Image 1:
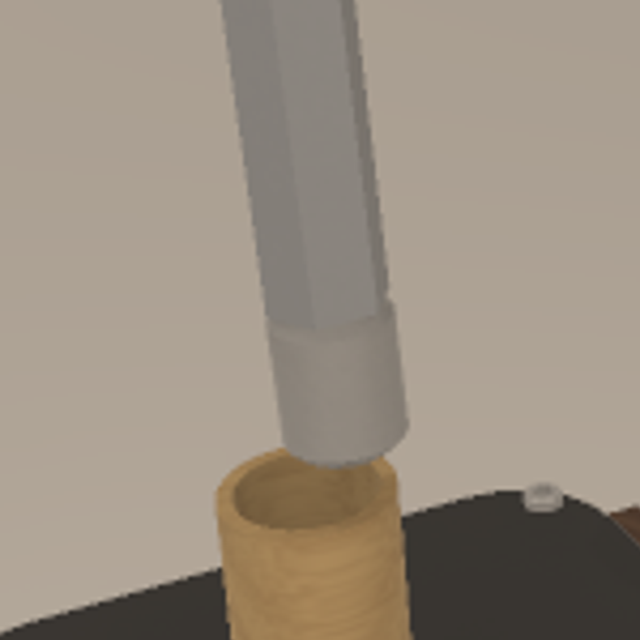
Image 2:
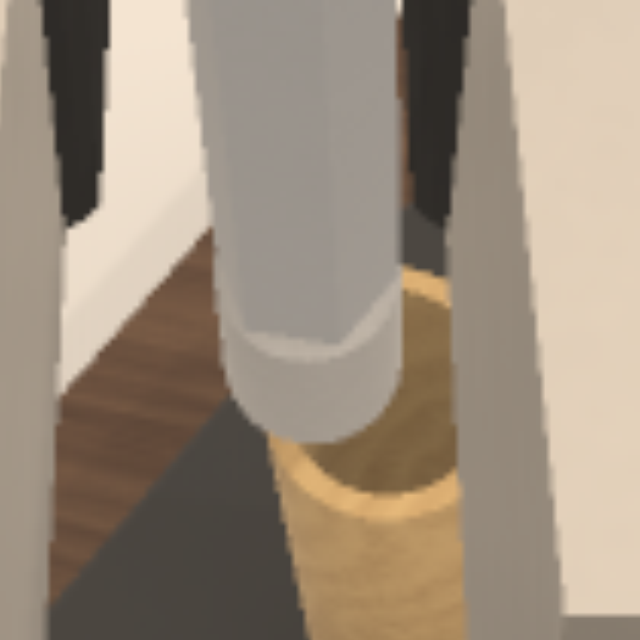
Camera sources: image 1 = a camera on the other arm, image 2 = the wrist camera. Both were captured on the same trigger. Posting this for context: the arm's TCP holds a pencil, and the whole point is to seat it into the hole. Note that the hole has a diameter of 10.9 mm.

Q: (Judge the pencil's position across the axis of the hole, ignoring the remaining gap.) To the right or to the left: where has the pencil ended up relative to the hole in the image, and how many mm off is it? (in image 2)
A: To the left, 3.6 mm
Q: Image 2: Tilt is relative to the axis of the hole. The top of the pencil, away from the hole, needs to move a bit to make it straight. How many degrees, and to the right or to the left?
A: 3° to the left
